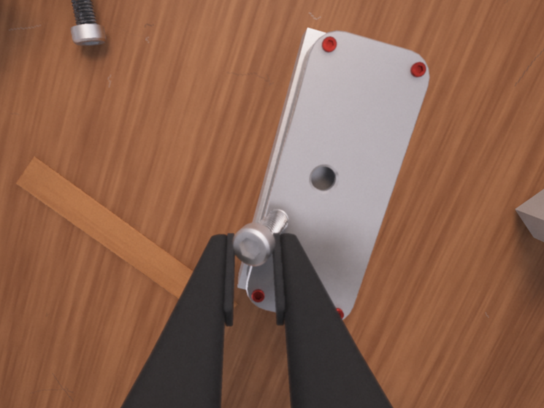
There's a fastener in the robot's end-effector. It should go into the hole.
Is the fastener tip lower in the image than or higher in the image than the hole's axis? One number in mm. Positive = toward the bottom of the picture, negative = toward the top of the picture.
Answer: +13.9
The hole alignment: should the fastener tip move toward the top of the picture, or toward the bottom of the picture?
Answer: Up
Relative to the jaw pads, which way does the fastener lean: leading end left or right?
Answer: Right
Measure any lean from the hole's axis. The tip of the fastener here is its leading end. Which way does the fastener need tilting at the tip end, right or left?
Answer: Left
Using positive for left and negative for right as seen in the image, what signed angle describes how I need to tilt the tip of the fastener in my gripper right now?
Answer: 23°
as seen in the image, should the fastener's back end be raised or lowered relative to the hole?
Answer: it should be raised.
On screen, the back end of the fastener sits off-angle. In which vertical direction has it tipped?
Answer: Down
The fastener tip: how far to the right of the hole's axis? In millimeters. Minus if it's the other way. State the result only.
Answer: -16.2
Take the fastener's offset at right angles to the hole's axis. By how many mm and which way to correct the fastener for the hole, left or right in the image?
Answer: 16.2 mm right
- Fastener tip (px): [278, 219]
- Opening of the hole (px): [324, 179]
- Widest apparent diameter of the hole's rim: 25 px
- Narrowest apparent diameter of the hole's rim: 24 px
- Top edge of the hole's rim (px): [324, 166]
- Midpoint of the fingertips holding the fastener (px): [253, 240]
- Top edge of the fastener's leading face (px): [278, 209]
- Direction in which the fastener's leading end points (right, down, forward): [0.38, -0.30, 0.88]
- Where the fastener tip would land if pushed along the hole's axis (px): [278, 217]
